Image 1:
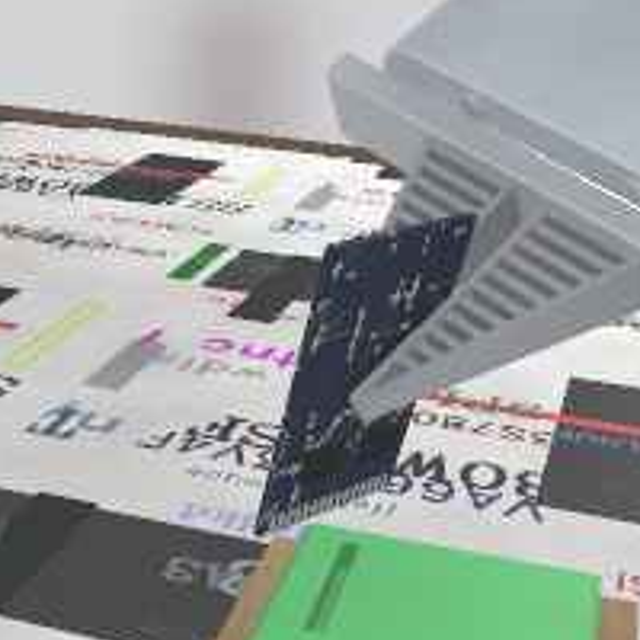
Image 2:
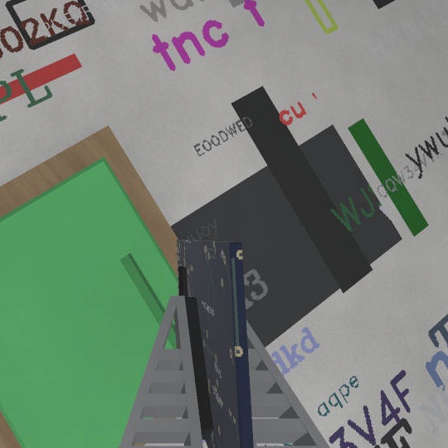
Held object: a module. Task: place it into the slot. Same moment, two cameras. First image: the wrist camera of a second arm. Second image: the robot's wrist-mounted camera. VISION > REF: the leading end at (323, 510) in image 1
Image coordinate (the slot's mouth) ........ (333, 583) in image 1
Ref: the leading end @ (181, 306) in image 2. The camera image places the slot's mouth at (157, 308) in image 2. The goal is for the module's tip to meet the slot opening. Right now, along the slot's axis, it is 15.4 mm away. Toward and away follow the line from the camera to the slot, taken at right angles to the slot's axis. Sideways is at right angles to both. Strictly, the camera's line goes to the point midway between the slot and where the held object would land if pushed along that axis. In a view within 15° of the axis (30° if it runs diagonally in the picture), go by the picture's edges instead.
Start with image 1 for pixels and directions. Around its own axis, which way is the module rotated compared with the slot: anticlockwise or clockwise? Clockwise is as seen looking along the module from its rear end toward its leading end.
clockwise
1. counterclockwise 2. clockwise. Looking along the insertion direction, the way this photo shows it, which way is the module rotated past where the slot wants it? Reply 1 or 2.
2
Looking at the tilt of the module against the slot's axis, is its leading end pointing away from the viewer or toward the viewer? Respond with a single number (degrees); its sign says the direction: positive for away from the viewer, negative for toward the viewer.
+9
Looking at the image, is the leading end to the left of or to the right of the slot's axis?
left
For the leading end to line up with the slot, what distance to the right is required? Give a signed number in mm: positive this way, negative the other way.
+3
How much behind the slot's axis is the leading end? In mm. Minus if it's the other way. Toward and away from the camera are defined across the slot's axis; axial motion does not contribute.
-1
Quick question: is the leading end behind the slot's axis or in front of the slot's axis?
in front
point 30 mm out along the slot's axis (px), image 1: (350, 434)
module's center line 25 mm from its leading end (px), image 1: (358, 391)
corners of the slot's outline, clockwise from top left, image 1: (343, 540), (360, 543), (322, 631), (303, 628)
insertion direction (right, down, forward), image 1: [-0.04, 0.86, 0.50]
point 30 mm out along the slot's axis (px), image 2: (197, 334)
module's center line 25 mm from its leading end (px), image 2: (199, 328)
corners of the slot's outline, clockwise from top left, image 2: (120, 259), (130, 252), (194, 357), (184, 365)
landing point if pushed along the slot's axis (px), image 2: (163, 296)
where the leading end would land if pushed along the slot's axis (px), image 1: (315, 584)
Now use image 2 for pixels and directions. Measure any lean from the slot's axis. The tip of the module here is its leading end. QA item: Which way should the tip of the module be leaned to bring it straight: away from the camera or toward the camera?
The tip should be leaned 11° toward the camera.
